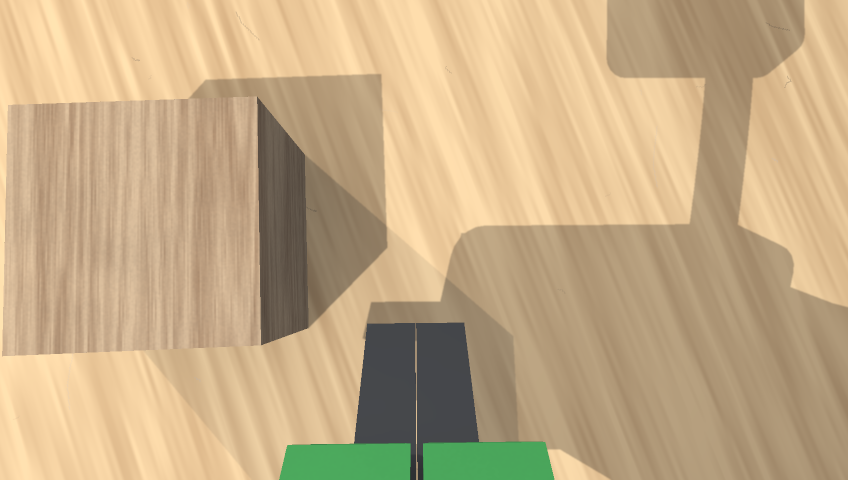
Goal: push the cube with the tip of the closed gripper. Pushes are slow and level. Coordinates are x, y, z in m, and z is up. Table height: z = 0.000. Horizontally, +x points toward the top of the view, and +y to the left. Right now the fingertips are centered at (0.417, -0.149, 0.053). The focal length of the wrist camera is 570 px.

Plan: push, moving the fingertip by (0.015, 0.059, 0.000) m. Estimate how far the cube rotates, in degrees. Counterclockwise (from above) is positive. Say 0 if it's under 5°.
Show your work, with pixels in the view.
The push goes from (416, 360) to (176, 301).
In the view, it goes mostly left.
The center of mass is at (183, 235). Projected to the push's height, it's at (146, 226).
The push's line passes below the center of mass.
Pushing left, below the center of mass, turns it clockwise.
Answer: -20

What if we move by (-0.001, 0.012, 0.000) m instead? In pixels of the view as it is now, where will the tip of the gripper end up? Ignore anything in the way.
(367, 362)

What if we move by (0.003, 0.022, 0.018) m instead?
(313, 357)

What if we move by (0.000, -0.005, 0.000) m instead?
(436, 360)

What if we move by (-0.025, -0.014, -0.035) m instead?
(462, 429)

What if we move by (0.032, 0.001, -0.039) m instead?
(413, 243)

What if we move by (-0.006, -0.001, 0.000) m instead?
(421, 385)
